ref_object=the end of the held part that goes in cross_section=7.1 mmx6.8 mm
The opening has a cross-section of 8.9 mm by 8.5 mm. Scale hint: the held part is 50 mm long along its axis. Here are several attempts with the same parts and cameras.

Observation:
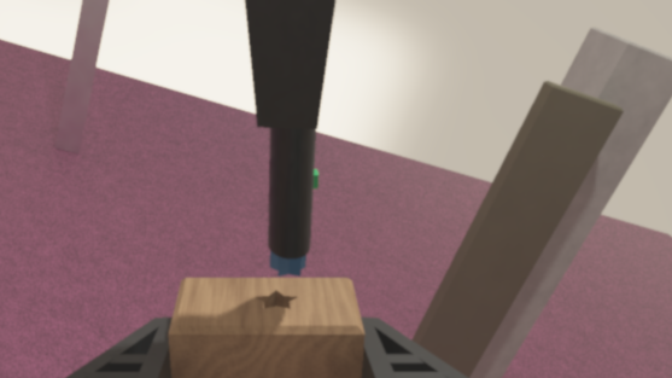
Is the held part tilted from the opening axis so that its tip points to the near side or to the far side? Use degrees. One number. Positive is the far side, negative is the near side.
0
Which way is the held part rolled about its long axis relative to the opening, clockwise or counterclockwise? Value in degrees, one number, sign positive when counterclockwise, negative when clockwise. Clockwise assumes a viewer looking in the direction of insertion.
2
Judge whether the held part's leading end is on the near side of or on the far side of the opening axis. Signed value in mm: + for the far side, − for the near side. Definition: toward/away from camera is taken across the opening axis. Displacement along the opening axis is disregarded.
0.8
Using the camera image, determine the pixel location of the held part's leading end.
(288,270)

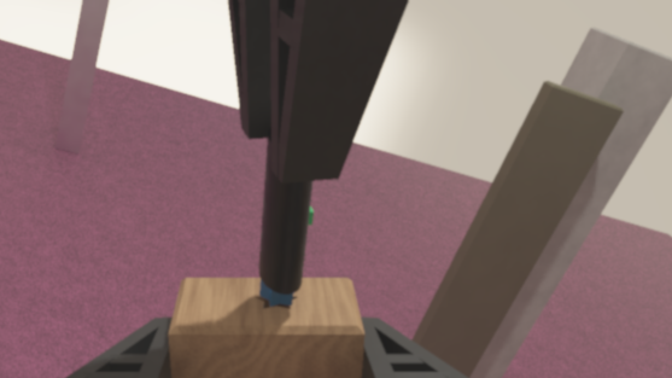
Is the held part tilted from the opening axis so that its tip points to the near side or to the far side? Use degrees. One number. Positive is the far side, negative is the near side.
7
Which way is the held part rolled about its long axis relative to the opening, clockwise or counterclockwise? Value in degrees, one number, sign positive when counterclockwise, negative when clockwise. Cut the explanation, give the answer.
11
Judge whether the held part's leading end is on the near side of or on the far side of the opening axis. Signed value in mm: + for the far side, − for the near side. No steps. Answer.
-0.3
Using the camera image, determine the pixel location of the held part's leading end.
(278,298)

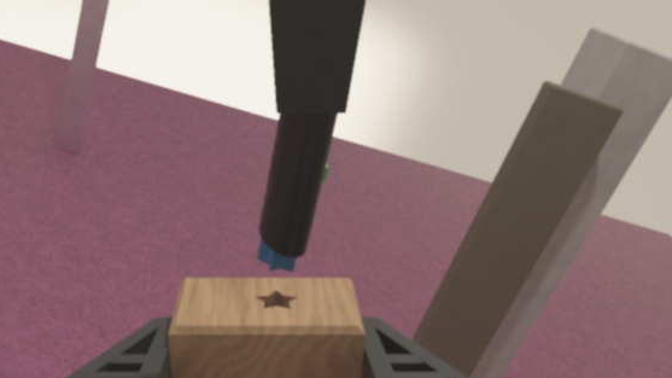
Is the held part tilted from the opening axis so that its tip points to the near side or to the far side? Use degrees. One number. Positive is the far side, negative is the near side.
7
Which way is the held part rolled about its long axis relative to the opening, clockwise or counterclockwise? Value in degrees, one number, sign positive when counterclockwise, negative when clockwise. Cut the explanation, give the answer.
14
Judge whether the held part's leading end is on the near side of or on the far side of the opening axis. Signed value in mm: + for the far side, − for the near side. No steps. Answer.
-9.6
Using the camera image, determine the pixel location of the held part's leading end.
(277,263)
